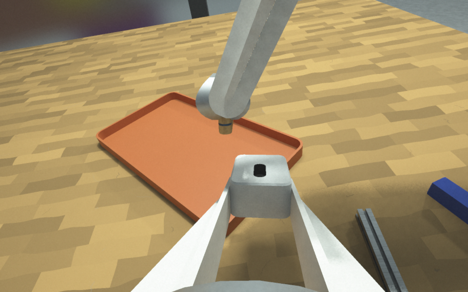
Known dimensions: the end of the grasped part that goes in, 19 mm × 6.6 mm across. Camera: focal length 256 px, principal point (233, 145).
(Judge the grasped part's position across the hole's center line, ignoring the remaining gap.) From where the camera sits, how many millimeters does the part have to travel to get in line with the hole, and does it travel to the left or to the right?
18 mm, to the right
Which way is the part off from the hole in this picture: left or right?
left
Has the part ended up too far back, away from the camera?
No
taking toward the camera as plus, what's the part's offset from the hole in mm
+8 mm
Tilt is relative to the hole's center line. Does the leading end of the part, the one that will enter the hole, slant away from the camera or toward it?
away
